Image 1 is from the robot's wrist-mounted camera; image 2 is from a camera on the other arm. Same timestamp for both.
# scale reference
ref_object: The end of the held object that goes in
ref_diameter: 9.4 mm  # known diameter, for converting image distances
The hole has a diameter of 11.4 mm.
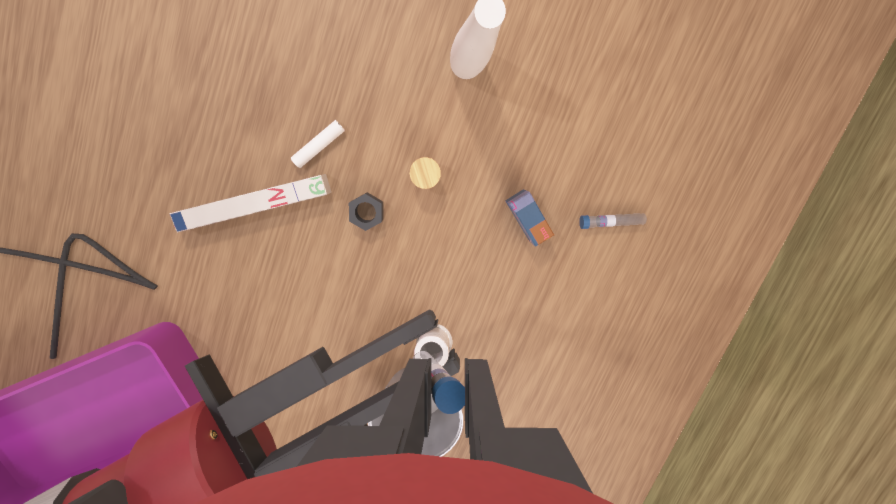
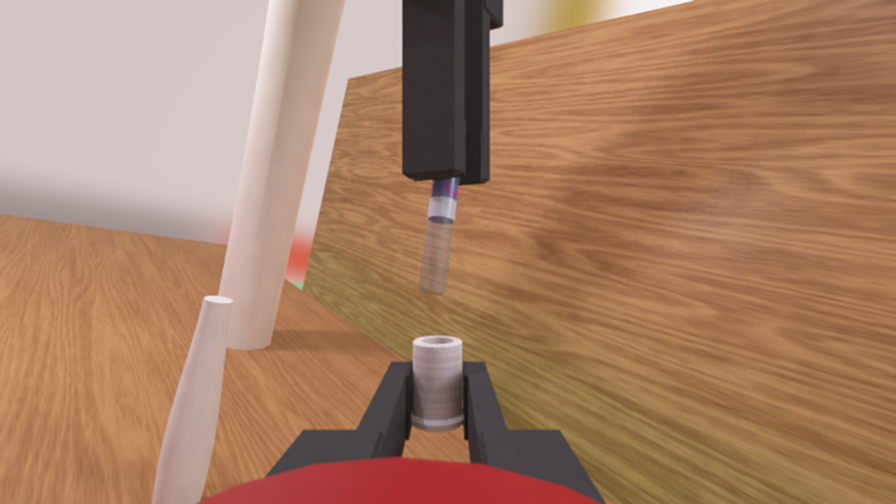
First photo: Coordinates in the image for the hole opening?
[431, 353]
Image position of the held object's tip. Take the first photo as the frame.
[422, 360]
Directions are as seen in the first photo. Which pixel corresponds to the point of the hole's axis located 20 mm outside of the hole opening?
[428, 363]
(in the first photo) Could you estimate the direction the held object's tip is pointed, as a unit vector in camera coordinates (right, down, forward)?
[-0.24, 0.01, 0.97]
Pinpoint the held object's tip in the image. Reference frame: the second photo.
[431, 293]
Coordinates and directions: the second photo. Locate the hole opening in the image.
[437, 340]
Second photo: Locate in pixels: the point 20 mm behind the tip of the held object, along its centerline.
[438, 236]
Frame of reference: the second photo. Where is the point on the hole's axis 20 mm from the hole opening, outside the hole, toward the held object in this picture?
[437, 282]
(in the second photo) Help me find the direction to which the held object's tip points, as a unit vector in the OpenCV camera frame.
[-0.12, 0.97, -0.23]
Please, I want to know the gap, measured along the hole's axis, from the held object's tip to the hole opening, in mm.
16.7
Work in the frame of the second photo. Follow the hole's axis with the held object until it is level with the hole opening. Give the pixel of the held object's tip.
[431, 342]
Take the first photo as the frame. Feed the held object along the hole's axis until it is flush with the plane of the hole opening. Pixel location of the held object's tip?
[424, 352]
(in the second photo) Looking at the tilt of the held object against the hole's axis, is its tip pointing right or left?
Left
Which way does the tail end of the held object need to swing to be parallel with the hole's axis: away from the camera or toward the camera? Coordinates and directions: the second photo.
Toward
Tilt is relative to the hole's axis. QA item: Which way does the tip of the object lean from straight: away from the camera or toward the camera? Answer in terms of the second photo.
The tip leans 14° toward the camera.
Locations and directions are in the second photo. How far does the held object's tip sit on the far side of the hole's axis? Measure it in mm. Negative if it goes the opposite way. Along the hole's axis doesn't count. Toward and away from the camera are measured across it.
-2.6
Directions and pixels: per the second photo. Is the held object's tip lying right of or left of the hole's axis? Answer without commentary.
Left
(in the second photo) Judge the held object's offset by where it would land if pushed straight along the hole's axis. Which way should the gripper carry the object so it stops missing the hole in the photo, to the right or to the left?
It should carry it to the right.
